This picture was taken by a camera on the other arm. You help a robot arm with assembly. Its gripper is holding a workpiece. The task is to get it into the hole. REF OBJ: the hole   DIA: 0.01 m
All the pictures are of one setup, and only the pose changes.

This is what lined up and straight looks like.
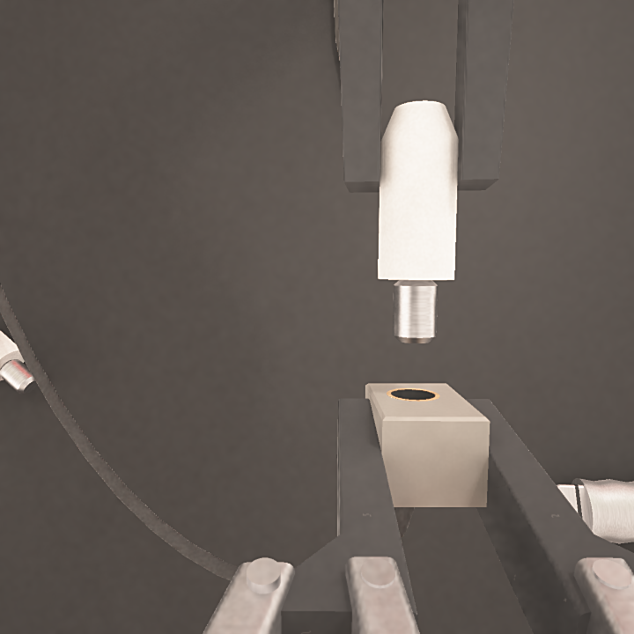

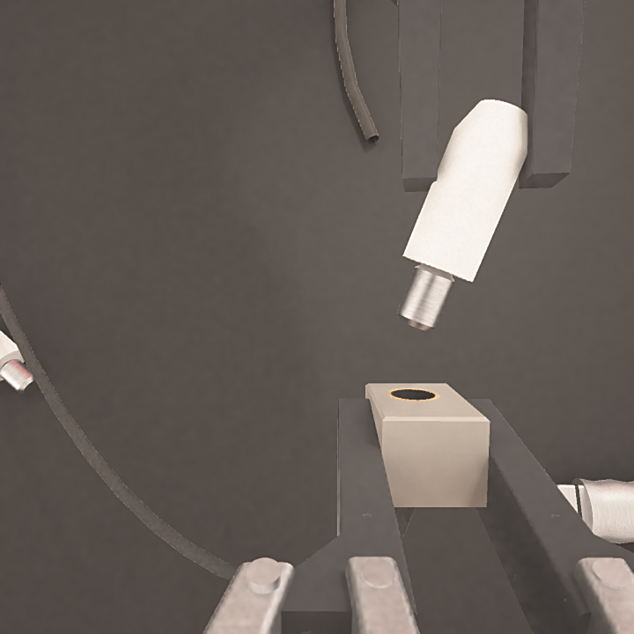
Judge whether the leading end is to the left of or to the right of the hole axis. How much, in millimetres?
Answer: 0 mm
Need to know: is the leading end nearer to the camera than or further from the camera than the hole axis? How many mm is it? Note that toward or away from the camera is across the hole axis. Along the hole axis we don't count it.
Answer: Further, 4 mm
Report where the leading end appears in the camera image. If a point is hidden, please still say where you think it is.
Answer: [413, 325]

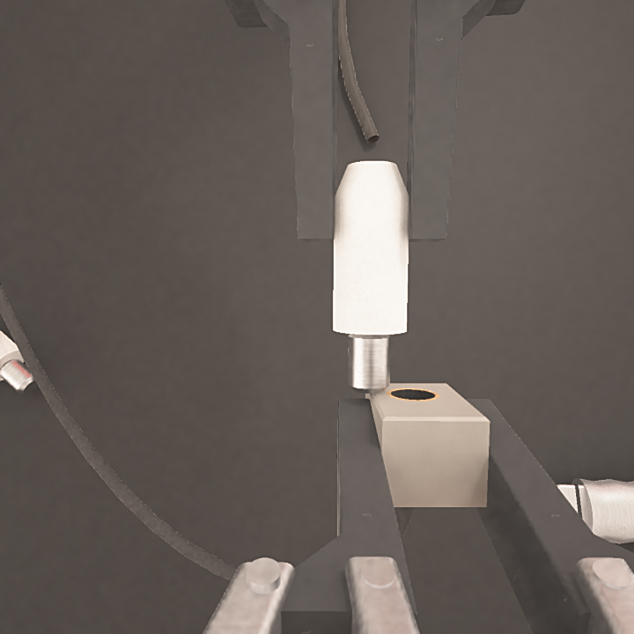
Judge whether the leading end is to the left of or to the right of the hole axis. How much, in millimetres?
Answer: Left, 10 mm
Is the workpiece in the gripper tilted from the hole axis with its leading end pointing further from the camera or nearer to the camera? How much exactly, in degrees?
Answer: 0.0 deg
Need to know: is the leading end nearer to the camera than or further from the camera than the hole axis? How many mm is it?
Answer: 0 mm
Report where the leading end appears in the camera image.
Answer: [368, 390]

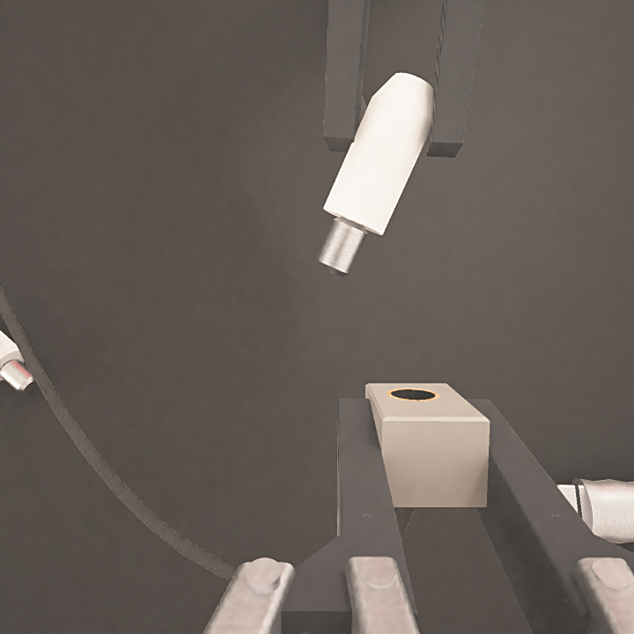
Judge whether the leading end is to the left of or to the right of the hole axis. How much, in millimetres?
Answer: Left, 20 mm
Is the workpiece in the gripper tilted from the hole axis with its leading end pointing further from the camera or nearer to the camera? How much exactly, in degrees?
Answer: Further, 0.3 deg
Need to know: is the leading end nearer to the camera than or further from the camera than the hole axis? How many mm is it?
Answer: Further, 18 mm
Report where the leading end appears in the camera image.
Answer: [330, 271]

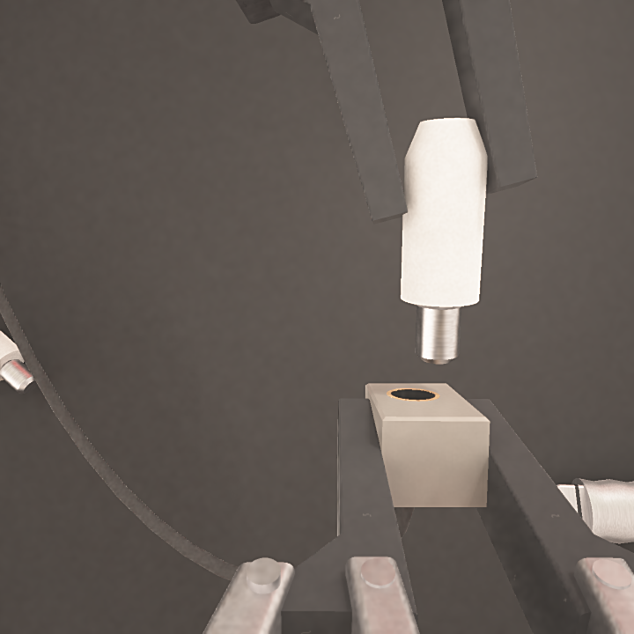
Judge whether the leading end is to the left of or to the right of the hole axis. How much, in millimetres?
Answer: Right, 5 mm
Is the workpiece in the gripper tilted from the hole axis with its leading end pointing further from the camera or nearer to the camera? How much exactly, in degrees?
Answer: Further, 8.3 deg
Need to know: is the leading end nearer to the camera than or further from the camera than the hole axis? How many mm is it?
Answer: Further, 1 mm
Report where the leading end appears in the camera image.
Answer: [436, 359]

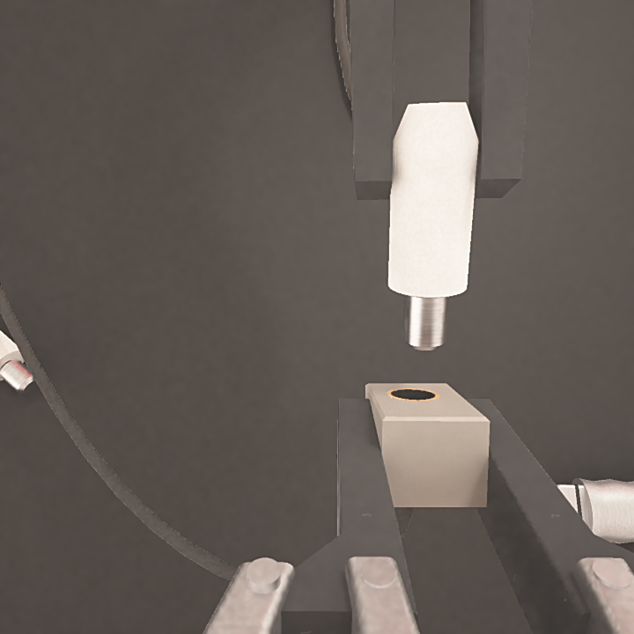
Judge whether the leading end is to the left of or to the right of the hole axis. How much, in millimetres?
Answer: Right, 2 mm
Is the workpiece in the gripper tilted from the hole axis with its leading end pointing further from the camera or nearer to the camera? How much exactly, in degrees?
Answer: Further, 14.9 deg
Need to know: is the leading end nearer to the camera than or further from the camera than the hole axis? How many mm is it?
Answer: Further, 1 mm
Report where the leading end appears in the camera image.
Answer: [423, 344]

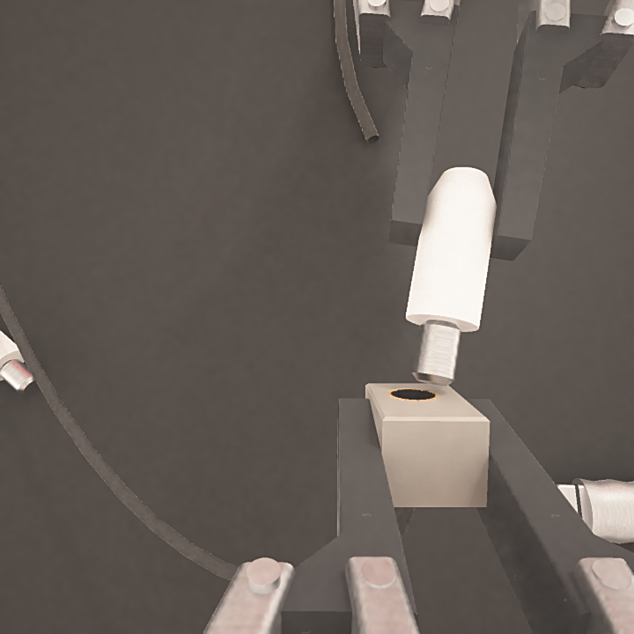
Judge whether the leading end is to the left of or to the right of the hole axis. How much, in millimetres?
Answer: Right, 4 mm
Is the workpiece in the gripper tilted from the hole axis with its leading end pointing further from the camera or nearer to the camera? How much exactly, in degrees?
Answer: Nearer, 17.2 deg
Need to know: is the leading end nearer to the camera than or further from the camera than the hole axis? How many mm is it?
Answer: Further, 1 mm
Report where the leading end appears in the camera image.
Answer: [432, 382]

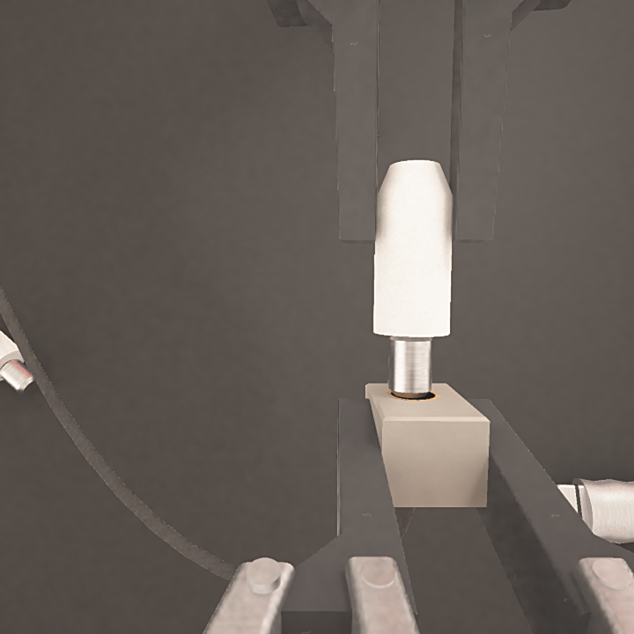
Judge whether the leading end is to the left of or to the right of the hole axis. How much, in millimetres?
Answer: Left, 1 mm
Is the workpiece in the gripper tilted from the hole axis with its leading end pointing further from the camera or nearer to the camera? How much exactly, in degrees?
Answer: Nearer, 1.5 deg
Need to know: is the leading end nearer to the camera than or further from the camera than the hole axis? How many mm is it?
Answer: Nearer, 1 mm
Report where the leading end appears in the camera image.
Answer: [409, 394]
